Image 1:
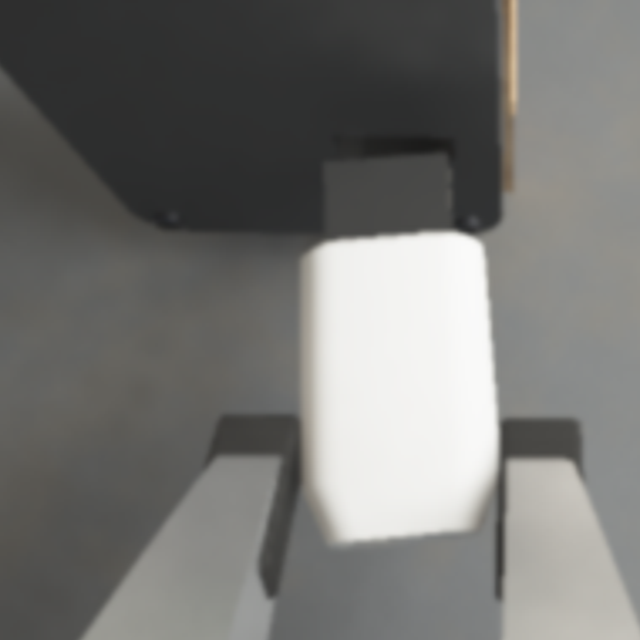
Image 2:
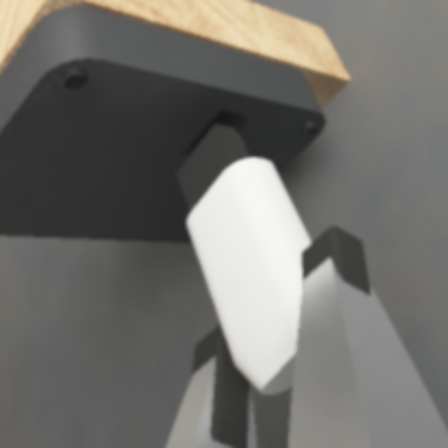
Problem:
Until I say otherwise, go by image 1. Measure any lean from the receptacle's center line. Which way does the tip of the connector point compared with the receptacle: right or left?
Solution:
Left
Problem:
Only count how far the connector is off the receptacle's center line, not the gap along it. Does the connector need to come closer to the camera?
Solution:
No.
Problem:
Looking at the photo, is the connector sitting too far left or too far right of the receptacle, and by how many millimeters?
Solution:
Too far left, 0.7 mm
